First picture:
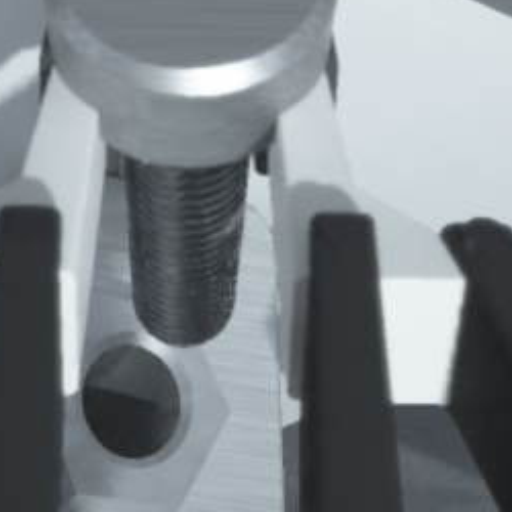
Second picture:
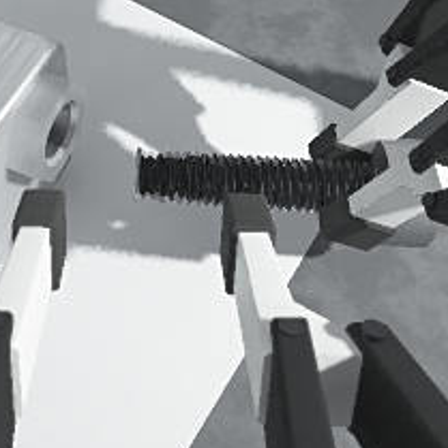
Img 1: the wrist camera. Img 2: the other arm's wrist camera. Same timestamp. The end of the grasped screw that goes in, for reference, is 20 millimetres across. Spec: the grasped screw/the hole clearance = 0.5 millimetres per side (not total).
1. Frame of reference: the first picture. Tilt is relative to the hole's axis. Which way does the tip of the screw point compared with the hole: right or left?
Right
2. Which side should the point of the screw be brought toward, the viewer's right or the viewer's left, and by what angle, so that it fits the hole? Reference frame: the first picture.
The viewer's left, 20.4°
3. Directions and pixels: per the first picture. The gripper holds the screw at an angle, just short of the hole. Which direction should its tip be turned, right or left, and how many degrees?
Left, 20.4 degrees
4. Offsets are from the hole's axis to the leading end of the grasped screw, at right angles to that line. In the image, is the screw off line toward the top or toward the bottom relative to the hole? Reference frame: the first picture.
Toward the top
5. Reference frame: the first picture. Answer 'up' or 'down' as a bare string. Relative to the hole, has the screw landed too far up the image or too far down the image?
up
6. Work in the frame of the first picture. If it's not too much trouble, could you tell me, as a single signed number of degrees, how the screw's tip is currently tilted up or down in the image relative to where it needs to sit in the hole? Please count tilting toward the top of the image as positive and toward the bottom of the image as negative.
-1.7°
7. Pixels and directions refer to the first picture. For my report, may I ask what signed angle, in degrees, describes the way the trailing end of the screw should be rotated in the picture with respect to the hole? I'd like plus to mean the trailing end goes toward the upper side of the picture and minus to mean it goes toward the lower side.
-1.7°
